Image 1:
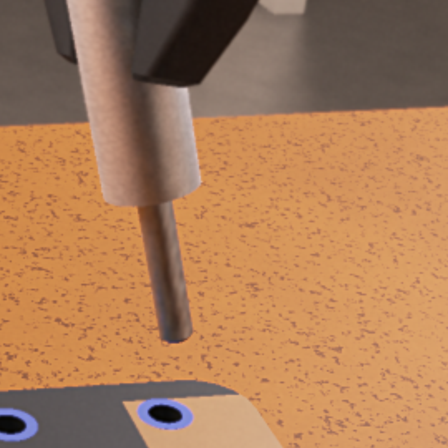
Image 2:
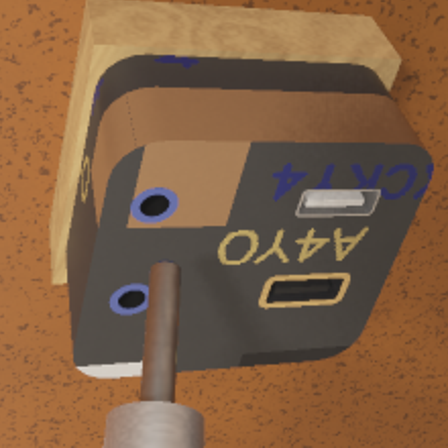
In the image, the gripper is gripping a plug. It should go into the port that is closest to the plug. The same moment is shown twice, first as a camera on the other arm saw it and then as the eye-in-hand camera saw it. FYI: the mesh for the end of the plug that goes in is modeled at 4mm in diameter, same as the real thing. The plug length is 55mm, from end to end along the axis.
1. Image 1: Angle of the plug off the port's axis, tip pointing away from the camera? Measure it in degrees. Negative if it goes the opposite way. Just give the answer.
-4
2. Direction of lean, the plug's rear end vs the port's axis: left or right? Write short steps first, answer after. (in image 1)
Tip at (177, 338)
30 mm back along its center line: (133, 79)
If it were straight, that would be at (217, 87)
The difference has a component of 84.3 px left
At about 9.5 px/mm, that's 84.3 / 9.5 = 8.9 mm
Its rear end leans asin(8.9 / 30) = 17° that way, so its tip points right
Answer: left
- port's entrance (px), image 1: (165, 414)
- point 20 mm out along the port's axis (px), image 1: (189, 263)
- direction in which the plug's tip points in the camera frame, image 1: [0.16, 0.84, 0.52]
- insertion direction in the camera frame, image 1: [-0.14, 0.79, 0.60]
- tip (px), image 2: (166, 265)
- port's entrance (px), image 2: (154, 205)
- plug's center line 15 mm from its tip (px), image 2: (157, 390)
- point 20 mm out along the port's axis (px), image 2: (180, 332)
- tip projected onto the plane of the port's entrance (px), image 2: (153, 205)
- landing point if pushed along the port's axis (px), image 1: (165, 413)
